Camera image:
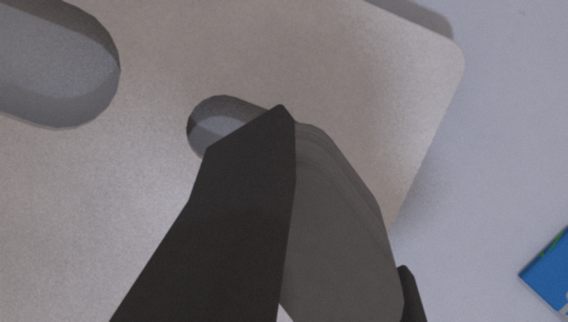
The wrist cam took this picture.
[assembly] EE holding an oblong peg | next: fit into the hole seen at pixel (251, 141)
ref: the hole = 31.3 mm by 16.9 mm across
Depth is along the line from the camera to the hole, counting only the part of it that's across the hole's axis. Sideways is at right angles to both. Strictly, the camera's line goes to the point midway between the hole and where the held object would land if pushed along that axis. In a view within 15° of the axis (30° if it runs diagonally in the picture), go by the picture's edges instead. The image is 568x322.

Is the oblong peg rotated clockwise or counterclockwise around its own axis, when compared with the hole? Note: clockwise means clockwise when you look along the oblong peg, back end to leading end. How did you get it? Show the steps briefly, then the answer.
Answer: Across its leading end, its midline runs from (288, 213) to (352, 167)
Matched to the hole, that would run from (305, 225) to (336, 154)
So it's rolled about 31° clockwise
=> Clockwise
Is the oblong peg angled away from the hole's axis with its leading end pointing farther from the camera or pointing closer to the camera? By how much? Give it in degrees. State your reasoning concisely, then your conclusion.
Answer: If it were straight, the oblong peg would be seen about 22° from end-on
It's seen about 14° from end-on
Its back end leans 22 - 14 = 8° closer to the camera, so its leading end points farther from the camera
=> Farther, 8 degrees
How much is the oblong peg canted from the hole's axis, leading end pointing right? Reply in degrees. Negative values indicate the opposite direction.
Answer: 8
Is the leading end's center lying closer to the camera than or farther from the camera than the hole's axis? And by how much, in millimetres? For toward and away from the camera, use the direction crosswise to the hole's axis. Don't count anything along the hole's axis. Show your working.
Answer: Leading end at (320, 190), hole at (251, 141)
Gap along the axis ≈ 25.2 mm
Pushed straight in, it lands at (302, 155)
Its miss has a component of 32.9 px farther from the camera
Scale that way ≈ 4.05 px/mm
Offset = 32.9 / 4.05 = 8.1 mm
=> Farther, 8.1 mm
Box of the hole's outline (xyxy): [186, 95, 314, 185]
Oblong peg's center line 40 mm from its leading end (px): (317, 255)
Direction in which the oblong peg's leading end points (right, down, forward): [0.06, -0.19, 0.98]
